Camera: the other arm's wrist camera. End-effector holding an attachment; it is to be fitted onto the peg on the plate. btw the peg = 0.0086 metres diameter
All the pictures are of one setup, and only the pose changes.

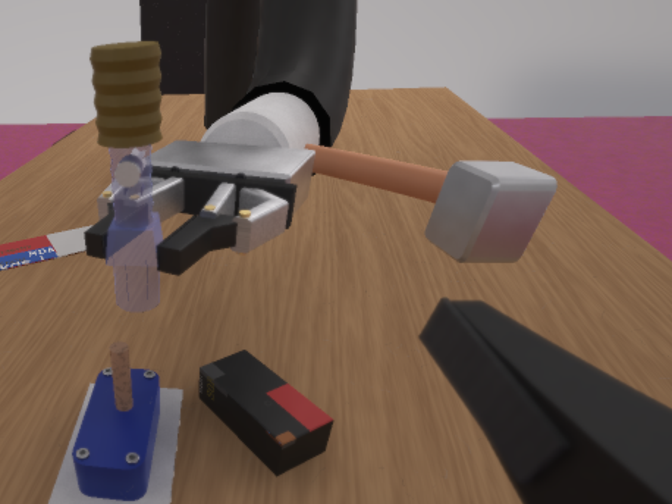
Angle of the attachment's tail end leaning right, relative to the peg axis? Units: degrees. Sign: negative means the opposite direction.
0

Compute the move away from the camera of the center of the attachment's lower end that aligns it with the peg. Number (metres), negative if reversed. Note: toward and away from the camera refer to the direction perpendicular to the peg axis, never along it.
-0.0035
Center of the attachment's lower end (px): (138, 301)

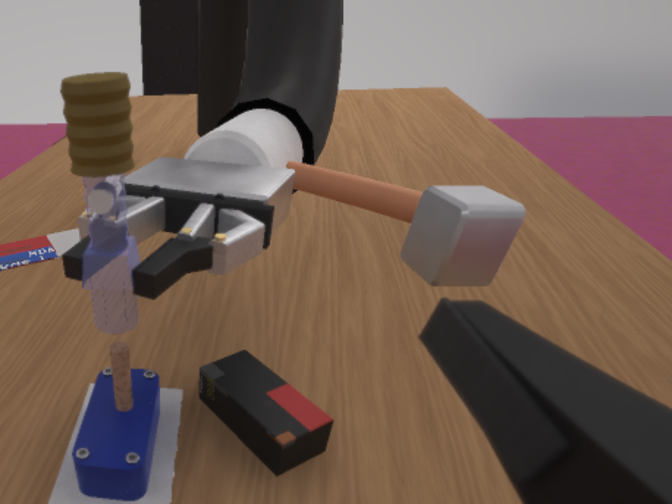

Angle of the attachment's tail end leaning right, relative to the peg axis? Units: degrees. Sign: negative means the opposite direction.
0

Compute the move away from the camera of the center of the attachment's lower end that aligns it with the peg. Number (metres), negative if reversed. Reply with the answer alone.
0.0000
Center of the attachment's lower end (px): (116, 322)

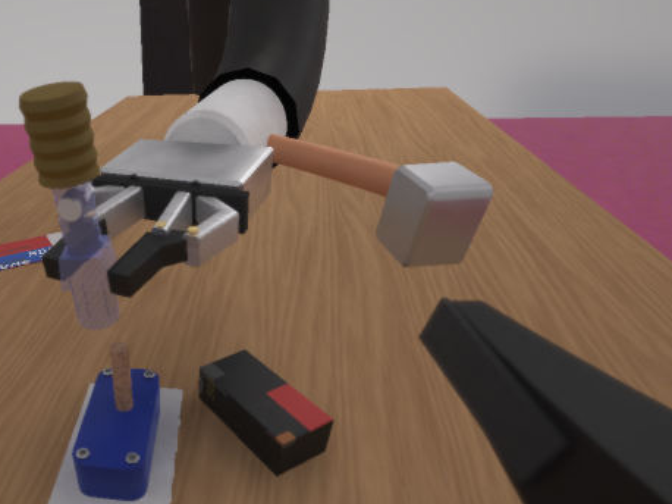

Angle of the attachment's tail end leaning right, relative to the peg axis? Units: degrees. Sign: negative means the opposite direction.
-4

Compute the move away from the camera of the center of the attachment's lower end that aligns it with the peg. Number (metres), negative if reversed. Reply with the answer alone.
-0.0090
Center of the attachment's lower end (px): (99, 316)
